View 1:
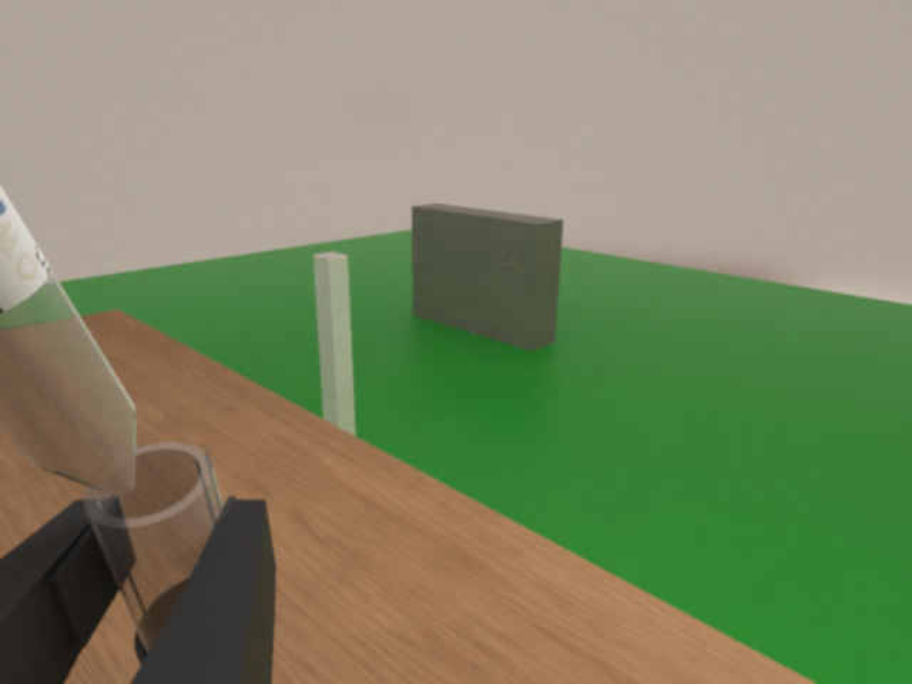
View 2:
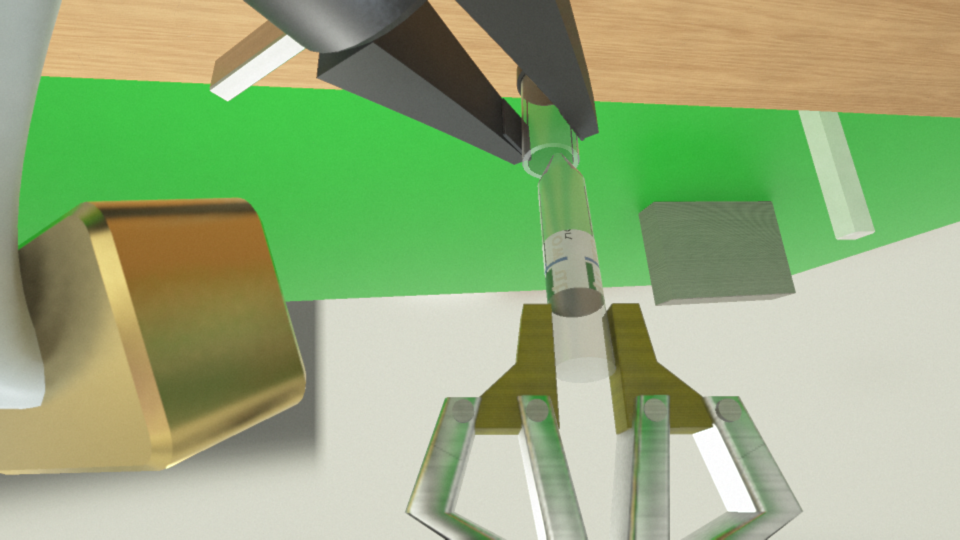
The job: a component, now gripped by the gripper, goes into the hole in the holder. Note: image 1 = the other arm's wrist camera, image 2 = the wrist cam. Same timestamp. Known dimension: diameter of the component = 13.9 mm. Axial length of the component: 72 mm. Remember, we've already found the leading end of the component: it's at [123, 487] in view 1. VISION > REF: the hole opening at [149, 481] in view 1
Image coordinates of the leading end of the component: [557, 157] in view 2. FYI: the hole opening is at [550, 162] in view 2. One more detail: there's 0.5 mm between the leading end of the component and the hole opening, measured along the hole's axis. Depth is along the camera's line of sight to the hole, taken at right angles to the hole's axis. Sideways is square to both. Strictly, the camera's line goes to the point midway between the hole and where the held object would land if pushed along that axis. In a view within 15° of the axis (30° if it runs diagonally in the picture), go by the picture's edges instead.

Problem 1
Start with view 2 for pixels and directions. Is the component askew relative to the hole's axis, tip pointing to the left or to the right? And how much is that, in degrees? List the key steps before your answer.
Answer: Tip at [557, 157]
50 mm back along its center line: [574, 290]
If it were straight, that would be at [566, 306]
The difference has a component of 8.1 px to the right
At about 3.93 px/mm, that's 8.1 / 3.93 = 2.1 mm
Its tail end leans asin(2.1 / 50) = 2° that way, so its tip points to the left
Final answer: Left, 2°

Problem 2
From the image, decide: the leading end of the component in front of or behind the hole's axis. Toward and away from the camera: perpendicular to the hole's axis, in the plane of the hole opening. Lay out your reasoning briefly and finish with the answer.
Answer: View 2: tip at [557, 157], hole at [550, 162]
View 1: tip at [123, 487], hole at [149, 481]
Let g be the gap along the axis, d the offset away from view 2's camera, and s the offset to the right in view 2
s ≈ 2.2 mm
In view 2 it looks -1.3 mm out along the axis: 0.79 g + 0.62 d - 0.01 s = -1.3
In view 1 it looks -3.5 mm across the axis (right is positive): 0.83 d - 0.56 s = -3.5
Solving: g = 0.5 mm, d = -2.7 mm
Final answer: In front

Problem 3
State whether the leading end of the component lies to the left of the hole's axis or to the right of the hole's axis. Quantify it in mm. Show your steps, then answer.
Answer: Tip at [557, 157], hole at [550, 162]
Gap along the axis ≈ 0.5 mm
Pushed straight in, it lands at [557, 155]
Its miss has a component of 7.2 px to the right
Scale that way ≈ 3.22 px/mm
Offset = 7.2 / 3.22 = 2.2 mm
Final answer: Right, 2.2 mm

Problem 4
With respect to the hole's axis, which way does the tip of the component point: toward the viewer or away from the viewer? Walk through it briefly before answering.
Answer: Tip at [557, 157]
50 mm back along its center line: [574, 290]
If it were straight, that would be at [566, 306]
The difference has a component of 12.7 px toward the viewer
At about 1.47 px/mm, that's 12.7 / 1.47 = 8.6 mm
Its tail end leans asin(8.6 / 50) = 10° that way, so its tip points away from the viewer
Final answer: Away

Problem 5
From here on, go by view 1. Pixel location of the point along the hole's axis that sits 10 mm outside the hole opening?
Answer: [132, 429]

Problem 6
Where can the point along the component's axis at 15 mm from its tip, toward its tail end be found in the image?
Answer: [73, 417]

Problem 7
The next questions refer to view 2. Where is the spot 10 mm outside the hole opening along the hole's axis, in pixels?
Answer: [552, 188]

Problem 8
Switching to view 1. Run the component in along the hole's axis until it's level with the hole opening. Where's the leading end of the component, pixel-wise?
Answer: [124, 489]

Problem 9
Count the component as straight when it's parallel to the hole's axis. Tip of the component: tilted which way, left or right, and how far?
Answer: 10° to the right

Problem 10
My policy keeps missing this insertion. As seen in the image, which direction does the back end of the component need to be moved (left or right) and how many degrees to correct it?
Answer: Right, 10 degrees
